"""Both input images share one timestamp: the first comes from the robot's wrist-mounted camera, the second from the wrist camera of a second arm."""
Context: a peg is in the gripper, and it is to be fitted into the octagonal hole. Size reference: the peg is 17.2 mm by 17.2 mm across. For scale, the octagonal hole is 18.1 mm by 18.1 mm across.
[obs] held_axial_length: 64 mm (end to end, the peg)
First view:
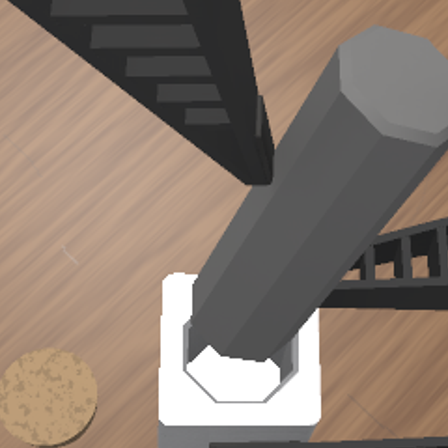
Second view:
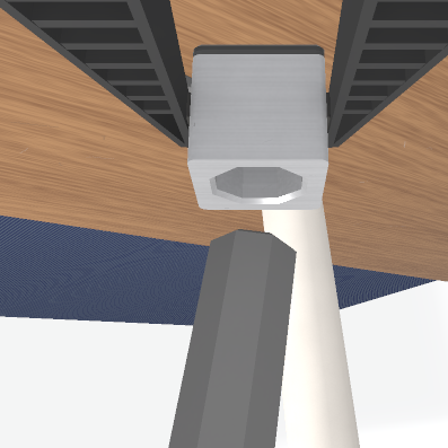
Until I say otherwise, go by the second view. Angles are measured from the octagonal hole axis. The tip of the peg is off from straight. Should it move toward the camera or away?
toward
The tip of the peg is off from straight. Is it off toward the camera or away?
away
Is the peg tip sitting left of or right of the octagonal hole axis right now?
left
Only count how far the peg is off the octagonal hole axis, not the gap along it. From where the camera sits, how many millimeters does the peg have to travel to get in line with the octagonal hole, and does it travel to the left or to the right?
1 mm, to the right
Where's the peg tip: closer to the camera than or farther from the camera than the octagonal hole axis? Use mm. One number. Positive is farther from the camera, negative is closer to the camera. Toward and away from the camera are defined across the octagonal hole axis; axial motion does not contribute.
1
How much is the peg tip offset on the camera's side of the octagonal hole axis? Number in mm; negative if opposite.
-1
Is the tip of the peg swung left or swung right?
It's swung right.
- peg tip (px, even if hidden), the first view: [240, 314]
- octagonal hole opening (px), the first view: [241, 347]
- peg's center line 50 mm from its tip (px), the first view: [363, 142]
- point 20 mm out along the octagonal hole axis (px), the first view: [250, 306]
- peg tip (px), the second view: [253, 250]
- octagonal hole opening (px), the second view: [258, 186]
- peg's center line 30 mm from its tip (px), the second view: [231, 396]
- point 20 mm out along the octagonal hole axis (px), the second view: [258, 280]
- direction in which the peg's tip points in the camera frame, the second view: [0.12, -0.78, 0.61]
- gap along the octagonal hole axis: 14 mm
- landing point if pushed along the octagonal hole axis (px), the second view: [254, 188]
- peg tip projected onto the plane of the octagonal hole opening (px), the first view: [235, 342]
